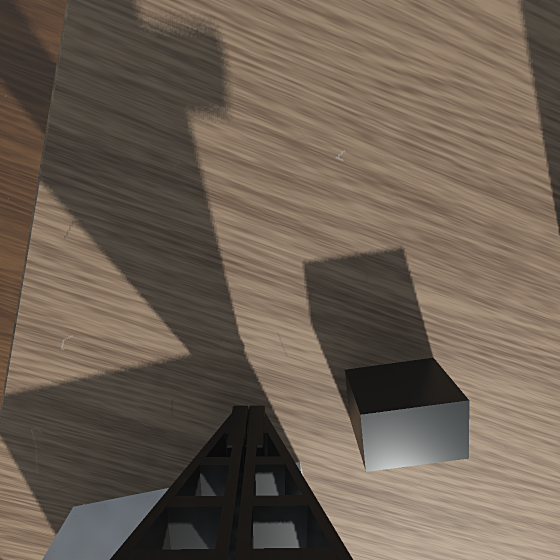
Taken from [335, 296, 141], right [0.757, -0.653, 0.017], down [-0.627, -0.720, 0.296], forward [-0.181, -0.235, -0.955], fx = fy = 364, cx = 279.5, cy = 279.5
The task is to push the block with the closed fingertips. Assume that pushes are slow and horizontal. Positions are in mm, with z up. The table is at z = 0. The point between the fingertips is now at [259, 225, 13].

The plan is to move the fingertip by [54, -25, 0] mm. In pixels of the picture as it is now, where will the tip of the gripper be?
[389, 390]

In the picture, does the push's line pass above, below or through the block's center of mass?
Above it

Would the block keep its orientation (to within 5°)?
No.
